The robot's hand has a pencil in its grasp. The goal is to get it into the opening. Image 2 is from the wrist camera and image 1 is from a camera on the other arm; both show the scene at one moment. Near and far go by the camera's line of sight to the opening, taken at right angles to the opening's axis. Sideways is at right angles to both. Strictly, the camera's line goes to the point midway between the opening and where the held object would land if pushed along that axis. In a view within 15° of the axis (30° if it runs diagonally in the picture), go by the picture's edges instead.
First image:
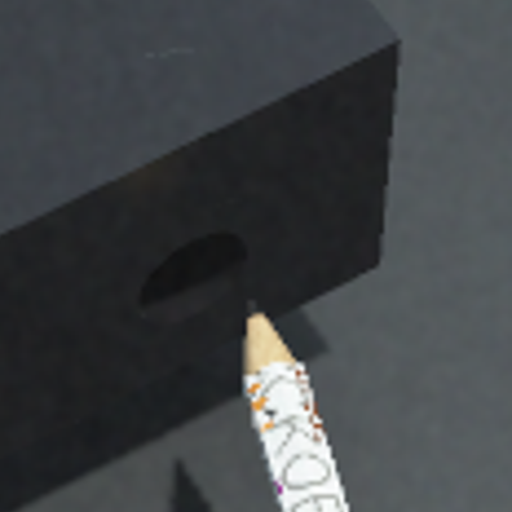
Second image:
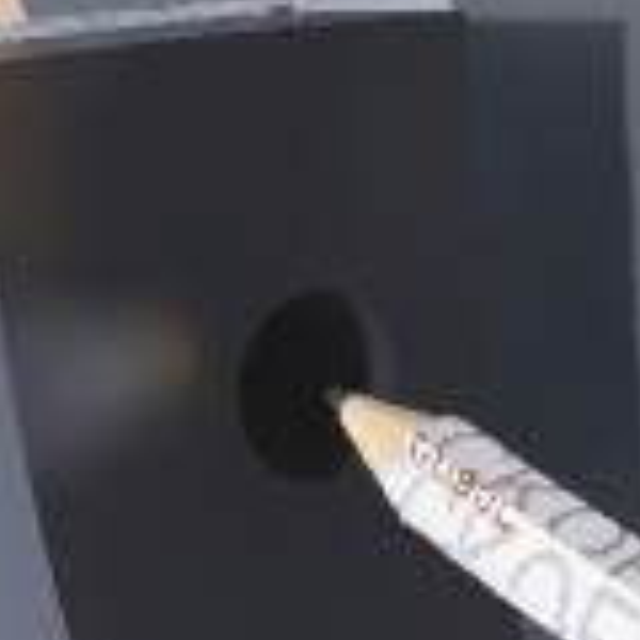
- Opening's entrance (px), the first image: (192, 279)
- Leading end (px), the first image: (250, 301)
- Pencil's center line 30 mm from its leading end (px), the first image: (310, 502)
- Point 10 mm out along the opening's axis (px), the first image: (231, 334)
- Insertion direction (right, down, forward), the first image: [-0.50, -0.80, 0.34]
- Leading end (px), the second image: (331, 392)
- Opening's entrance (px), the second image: (319, 387)
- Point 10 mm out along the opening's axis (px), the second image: (387, 411)
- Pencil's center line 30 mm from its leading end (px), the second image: (608, 595)
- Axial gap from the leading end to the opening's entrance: 9.8 mm
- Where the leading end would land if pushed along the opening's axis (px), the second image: (266, 368)
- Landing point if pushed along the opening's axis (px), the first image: (211, 246)

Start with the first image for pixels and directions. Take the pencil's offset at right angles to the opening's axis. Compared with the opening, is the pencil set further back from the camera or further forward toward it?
Further forward

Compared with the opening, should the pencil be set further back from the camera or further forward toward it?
Further back

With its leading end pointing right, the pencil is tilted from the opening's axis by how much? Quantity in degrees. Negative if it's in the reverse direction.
15.5

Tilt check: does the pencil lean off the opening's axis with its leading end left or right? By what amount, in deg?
Right, 15.5°
